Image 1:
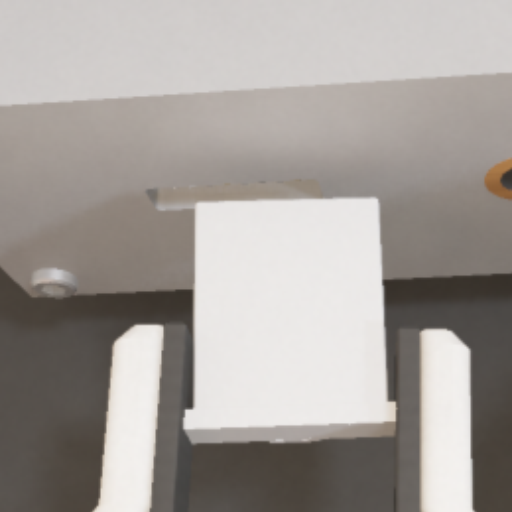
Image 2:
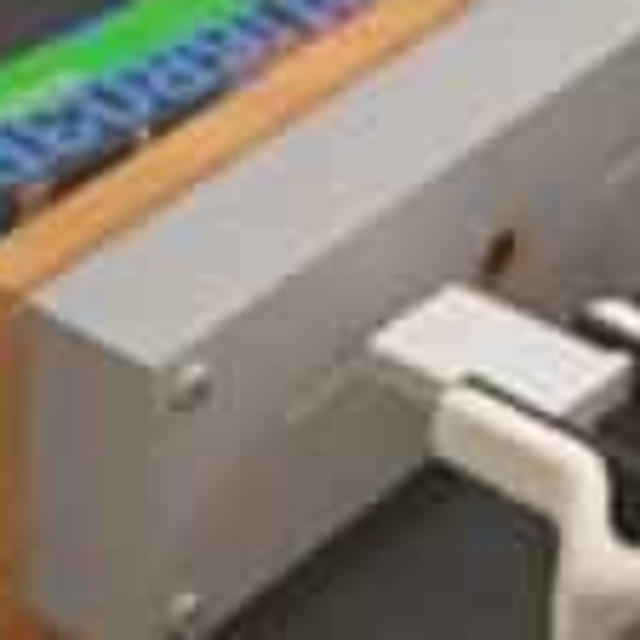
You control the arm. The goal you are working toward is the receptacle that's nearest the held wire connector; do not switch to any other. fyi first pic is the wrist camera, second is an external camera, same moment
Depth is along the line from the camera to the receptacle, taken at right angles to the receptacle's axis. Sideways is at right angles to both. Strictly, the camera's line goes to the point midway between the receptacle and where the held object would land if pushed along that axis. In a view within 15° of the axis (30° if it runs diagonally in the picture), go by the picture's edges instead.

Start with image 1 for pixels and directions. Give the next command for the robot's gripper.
Tilt the held wire connector's back end 2° left, pivoting on its leading end. Twist it 7° counterclockwise, as seen from its back end. Shift the held wire connector 5.8 mm left and 6.3 mm farther from the camera. Then slide it straight in.

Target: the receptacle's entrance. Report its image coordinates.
(235, 195)

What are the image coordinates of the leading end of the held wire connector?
(288, 208)

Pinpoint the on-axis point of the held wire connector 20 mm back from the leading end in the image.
(291, 387)

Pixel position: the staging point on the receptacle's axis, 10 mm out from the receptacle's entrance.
(232, 276)

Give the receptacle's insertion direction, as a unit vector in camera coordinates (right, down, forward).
[-0.01, -0.96, 0.30]

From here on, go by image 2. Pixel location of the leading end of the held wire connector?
(407, 328)

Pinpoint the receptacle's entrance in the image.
(337, 372)

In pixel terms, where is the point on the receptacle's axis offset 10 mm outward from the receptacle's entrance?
(405, 407)

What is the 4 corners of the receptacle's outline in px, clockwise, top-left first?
(287, 393), (388, 319), (386, 353), (285, 427)

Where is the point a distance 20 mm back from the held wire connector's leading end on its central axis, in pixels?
(549, 394)

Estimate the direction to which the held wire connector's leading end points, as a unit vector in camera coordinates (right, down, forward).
[-0.80, -0.29, 0.53]

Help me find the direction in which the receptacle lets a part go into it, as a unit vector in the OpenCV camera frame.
[-0.78, -0.30, 0.55]

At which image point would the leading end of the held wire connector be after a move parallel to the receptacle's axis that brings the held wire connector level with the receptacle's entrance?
(376, 312)

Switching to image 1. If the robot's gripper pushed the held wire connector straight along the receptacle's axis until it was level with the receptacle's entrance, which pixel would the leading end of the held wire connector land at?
(289, 169)
